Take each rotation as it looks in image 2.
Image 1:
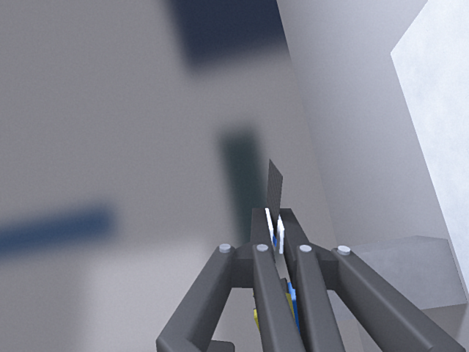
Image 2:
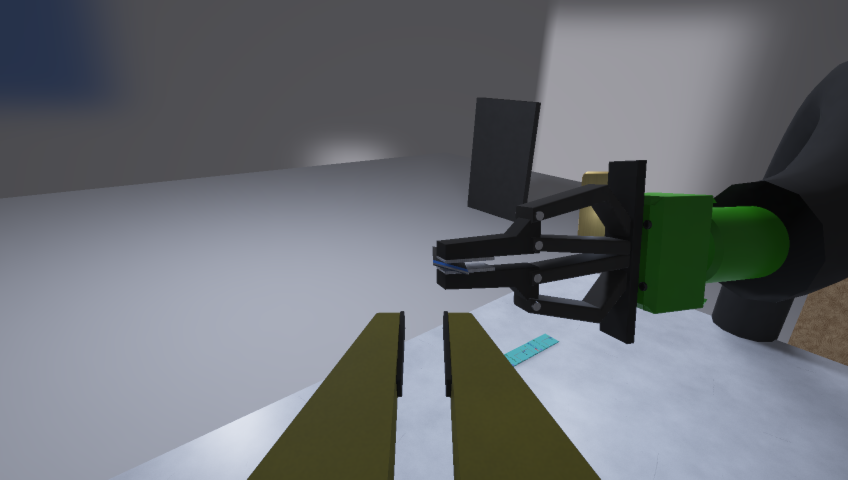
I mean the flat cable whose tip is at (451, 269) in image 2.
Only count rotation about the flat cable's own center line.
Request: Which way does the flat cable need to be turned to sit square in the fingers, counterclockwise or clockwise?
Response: Counterclockwise
